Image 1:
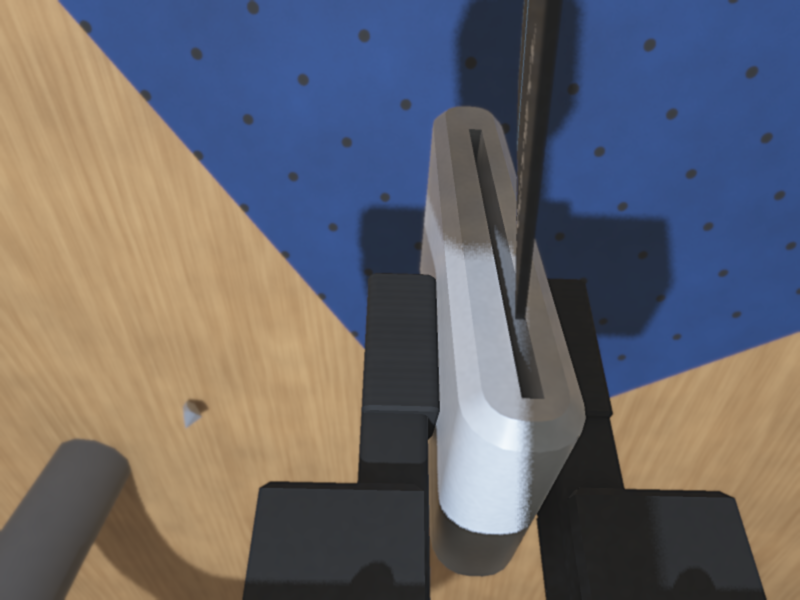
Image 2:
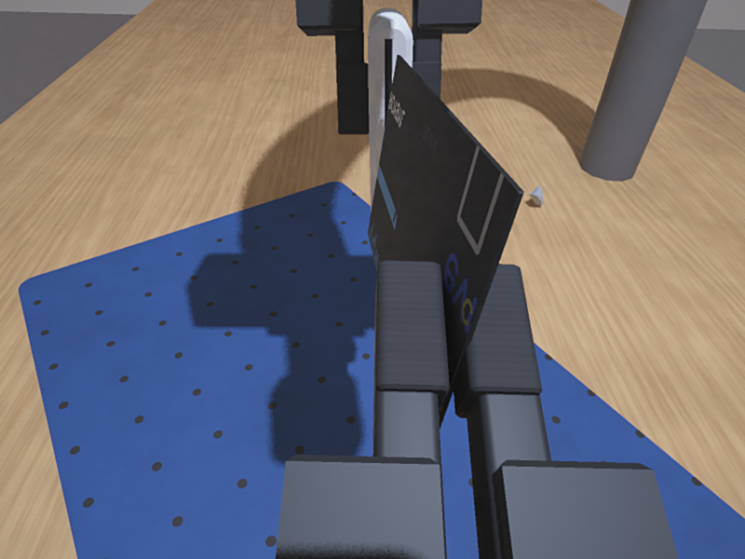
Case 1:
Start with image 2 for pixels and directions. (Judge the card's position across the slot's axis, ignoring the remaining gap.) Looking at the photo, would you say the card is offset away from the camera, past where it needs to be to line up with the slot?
Yes
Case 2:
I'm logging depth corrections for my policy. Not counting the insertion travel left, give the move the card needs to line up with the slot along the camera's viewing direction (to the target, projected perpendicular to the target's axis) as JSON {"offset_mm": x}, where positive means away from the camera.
{"offset_mm": -1.6}
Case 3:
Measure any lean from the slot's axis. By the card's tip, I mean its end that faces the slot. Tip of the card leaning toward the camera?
Yes
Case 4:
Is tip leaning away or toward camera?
toward
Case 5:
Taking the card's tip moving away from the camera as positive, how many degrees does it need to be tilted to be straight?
2°
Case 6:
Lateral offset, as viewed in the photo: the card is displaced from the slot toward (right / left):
Left
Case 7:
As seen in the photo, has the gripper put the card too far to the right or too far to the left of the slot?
It has put it too far to the left.
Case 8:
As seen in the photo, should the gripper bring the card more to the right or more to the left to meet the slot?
It should bring it more to the right.
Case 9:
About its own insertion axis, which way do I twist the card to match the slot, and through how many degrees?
Counterclockwise, through 9 degrees.
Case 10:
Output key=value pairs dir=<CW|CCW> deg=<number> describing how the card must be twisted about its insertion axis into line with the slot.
dir=CCW deg=9
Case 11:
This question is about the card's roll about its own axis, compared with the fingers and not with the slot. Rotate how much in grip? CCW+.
+7°
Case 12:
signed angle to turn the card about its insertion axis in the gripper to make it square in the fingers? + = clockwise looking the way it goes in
-7°
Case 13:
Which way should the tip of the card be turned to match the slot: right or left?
Right
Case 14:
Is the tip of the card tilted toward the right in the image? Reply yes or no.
no
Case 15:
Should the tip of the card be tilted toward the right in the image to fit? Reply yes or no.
yes
